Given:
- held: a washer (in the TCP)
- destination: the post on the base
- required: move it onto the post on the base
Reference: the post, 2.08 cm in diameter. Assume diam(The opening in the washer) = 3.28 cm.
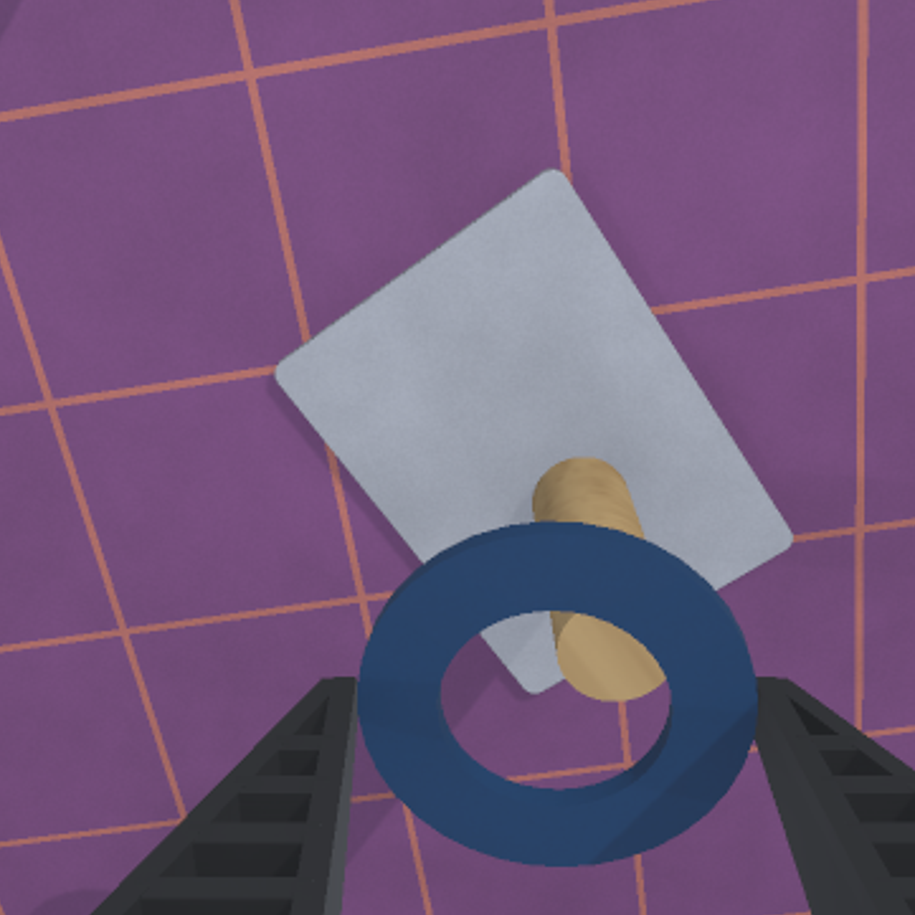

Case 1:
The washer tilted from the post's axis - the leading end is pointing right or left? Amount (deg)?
6° right

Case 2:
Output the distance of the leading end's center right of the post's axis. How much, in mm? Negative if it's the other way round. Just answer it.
-11

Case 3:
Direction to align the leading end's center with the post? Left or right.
right

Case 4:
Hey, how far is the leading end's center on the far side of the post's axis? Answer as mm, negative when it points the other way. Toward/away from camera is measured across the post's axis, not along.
-13

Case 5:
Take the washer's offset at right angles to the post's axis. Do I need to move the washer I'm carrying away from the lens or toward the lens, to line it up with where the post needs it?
I need to move it away from the lens.
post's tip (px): [618, 649]
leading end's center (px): [554, 697]
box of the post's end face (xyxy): [557, 596, 679, 701]
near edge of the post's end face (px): [608, 597]
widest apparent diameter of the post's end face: 124 px
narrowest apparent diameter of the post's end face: 104 px
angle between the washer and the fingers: 6°
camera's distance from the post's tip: 20.6 cm
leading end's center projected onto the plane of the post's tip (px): [538, 596]
